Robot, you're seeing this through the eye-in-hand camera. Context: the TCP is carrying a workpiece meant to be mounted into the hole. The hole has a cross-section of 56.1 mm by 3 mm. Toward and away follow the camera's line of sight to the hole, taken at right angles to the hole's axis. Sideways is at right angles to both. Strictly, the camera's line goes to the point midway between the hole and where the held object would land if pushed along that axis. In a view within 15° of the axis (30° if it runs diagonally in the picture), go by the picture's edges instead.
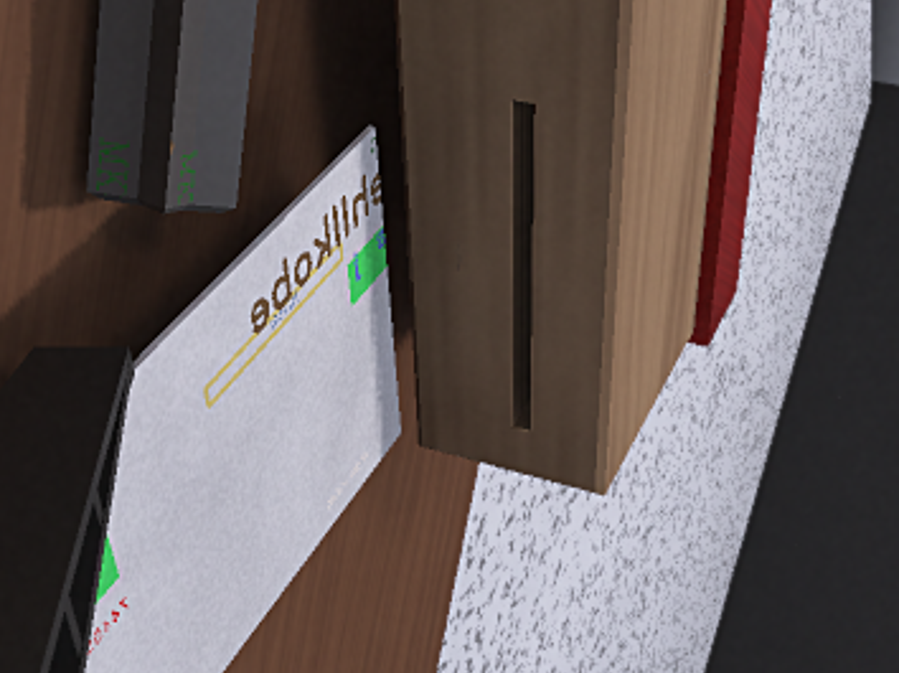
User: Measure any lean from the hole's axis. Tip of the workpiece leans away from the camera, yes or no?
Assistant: No
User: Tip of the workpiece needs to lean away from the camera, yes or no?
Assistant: Yes
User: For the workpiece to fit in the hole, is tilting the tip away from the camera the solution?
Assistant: Yes
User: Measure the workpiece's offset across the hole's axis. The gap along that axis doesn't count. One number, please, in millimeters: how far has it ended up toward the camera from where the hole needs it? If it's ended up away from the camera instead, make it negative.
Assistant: -10 mm
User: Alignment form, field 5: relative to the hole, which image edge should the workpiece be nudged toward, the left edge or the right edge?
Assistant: Right edge
